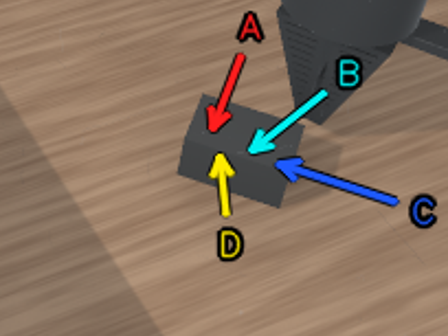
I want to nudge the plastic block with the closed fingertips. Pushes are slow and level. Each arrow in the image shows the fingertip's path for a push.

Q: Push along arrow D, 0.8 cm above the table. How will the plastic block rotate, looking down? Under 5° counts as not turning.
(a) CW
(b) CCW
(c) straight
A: a
